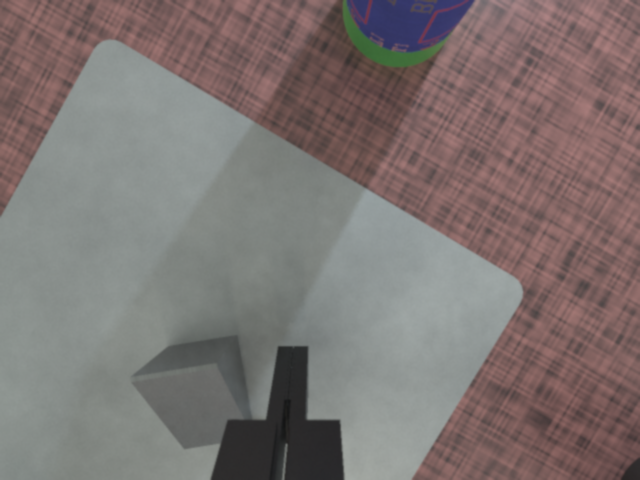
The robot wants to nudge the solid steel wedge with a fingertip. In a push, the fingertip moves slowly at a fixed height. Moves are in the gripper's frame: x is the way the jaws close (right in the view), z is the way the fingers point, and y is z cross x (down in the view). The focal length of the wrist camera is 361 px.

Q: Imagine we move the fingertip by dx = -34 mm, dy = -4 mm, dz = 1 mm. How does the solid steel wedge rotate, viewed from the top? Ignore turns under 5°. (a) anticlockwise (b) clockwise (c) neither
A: a

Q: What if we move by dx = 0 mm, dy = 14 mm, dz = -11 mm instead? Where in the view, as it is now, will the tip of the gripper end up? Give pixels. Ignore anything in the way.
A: (292, 412)

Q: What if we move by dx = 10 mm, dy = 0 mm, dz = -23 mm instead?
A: (316, 408)

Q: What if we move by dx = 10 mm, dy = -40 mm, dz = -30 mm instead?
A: (317, 327)

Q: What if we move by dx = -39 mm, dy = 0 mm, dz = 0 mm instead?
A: (203, 366)
